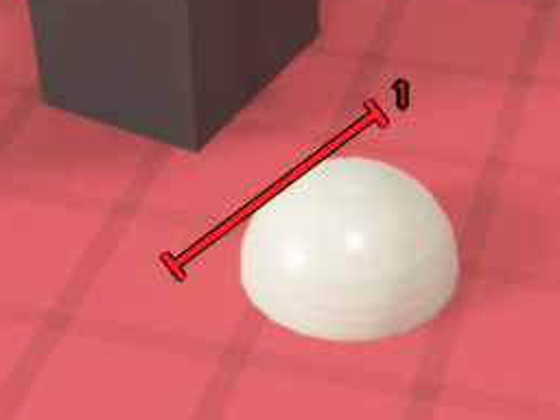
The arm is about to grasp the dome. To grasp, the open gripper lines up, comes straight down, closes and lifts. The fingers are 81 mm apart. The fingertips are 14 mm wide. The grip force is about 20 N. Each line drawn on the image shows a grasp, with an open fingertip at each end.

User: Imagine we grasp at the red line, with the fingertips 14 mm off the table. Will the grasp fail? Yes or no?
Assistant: Yes
